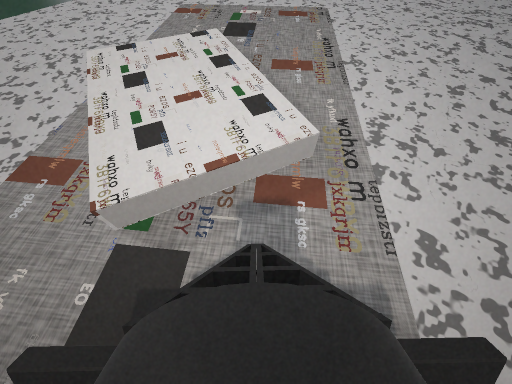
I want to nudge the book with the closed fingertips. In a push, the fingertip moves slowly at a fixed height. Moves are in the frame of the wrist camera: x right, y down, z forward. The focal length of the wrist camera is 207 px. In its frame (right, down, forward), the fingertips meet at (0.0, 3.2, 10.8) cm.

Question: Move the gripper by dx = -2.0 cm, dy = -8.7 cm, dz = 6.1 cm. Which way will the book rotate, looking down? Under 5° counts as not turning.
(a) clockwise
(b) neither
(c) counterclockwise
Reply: c

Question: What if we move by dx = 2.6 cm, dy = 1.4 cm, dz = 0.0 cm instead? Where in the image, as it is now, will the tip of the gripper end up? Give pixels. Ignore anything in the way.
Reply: (305, 279)

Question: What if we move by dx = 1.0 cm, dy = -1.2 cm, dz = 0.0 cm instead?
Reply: (274, 229)
